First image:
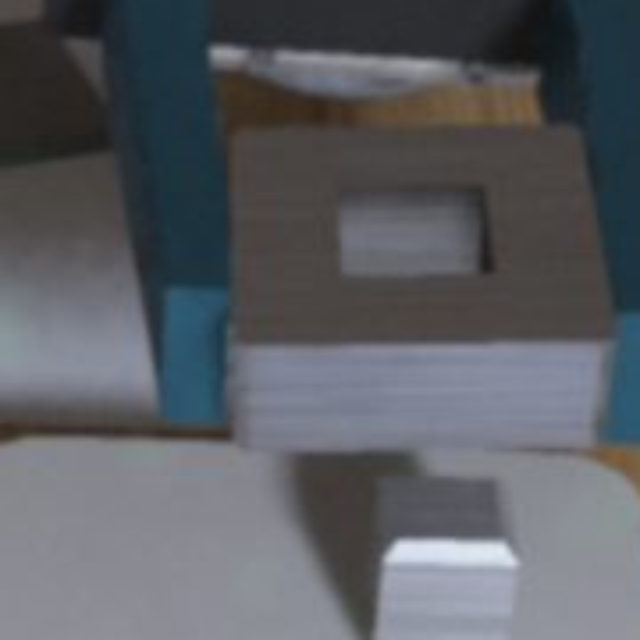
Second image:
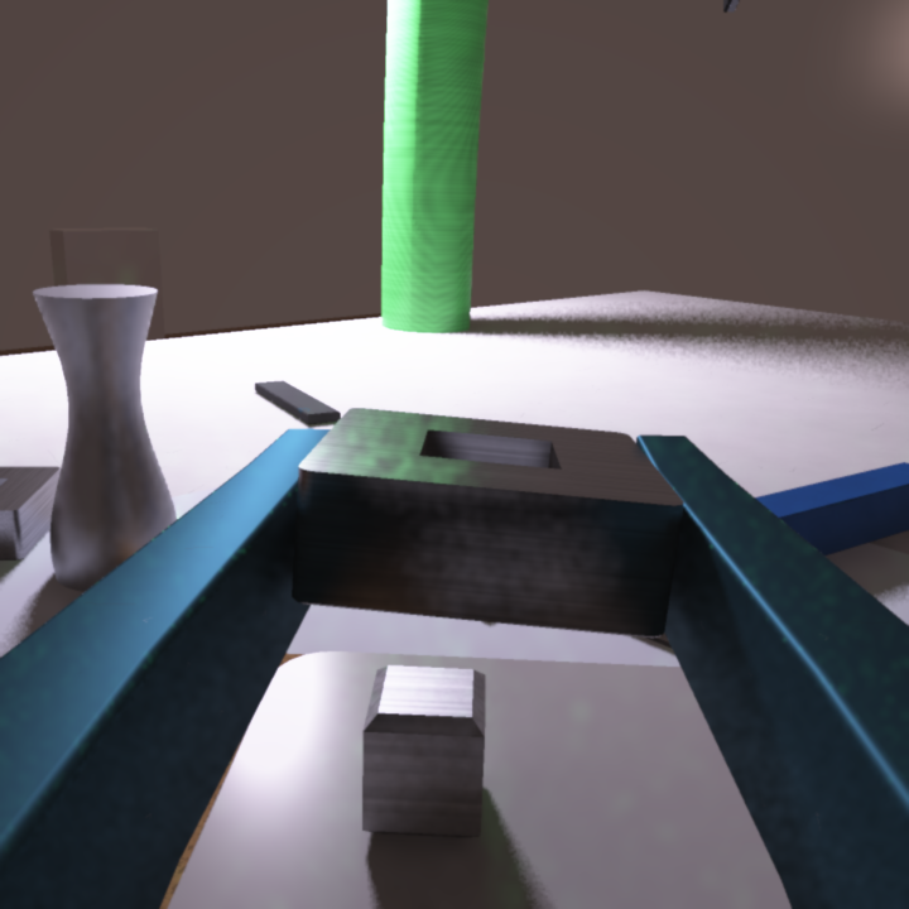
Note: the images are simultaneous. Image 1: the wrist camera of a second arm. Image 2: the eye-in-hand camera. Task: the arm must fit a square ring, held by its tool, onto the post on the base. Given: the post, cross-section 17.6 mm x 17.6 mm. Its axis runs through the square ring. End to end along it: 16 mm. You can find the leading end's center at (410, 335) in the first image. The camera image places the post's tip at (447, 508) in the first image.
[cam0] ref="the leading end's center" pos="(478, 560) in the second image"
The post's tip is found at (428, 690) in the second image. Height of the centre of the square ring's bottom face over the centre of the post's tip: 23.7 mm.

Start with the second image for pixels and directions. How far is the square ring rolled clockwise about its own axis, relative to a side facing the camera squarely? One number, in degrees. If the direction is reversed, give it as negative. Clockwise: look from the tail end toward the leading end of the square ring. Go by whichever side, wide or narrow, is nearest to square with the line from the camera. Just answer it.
-1

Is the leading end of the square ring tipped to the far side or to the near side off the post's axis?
Near side

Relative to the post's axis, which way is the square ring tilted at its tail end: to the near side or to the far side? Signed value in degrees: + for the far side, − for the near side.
4

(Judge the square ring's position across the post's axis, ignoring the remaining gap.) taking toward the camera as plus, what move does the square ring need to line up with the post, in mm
-5 mm

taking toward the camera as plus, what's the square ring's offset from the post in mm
+5 mm

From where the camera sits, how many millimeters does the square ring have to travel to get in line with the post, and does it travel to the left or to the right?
7 mm, to the left

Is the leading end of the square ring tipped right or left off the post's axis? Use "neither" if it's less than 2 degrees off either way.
Left

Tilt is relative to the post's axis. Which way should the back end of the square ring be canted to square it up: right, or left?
It should be canted left.
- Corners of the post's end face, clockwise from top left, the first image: (393, 475), (494, 478), (503, 542), (399, 539)
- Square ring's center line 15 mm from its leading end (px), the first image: (414, 237)
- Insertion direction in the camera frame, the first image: [-0.05, 0.74, 0.68]
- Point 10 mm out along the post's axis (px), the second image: (429, 630)
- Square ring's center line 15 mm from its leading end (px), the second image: (489, 456)
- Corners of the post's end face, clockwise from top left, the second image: (388, 665), (473, 669), (471, 717), (378, 712)
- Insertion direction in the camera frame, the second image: [-0.03, 0.96, 0.28]
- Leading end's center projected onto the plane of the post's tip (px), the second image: (472, 709)
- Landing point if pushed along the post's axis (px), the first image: (394, 484)
